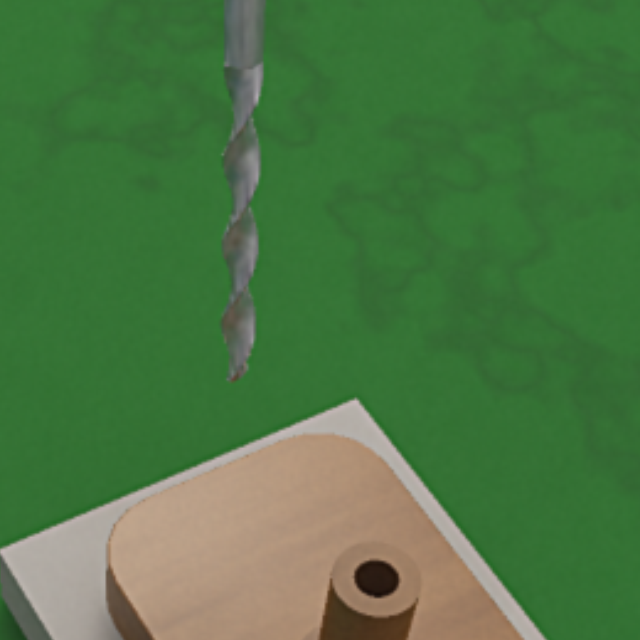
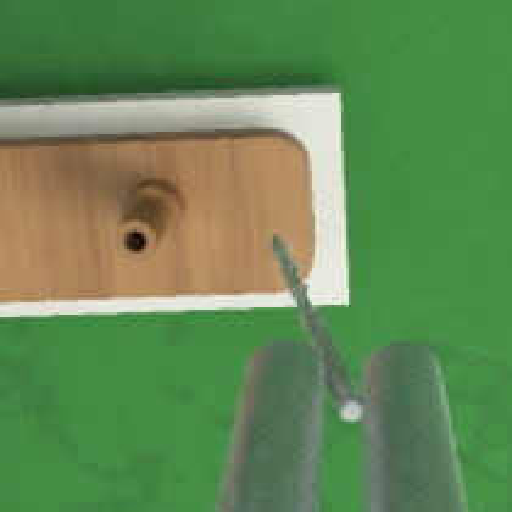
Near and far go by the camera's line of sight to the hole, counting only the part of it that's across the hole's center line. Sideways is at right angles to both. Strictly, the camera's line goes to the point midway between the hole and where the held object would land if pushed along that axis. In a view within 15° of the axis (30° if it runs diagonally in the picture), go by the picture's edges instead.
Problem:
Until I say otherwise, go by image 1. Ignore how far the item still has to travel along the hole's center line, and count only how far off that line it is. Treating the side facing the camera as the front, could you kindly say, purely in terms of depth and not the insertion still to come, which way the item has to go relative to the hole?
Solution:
Toward the front

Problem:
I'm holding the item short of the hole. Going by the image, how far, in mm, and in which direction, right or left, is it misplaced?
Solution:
16.4 mm, left

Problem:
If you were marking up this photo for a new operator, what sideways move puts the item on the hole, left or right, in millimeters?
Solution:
Right, 16.4 mm

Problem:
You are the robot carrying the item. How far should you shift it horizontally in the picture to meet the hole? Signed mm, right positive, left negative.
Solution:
+16.4 mm

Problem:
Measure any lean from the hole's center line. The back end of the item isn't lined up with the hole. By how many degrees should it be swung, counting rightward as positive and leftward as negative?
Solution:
+5°

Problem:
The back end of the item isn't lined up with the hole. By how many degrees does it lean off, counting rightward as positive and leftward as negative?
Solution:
-5°

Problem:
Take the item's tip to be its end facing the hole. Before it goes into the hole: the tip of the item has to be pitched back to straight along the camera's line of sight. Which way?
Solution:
Away from the lens

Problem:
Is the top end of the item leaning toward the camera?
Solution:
No

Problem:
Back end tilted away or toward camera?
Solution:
away
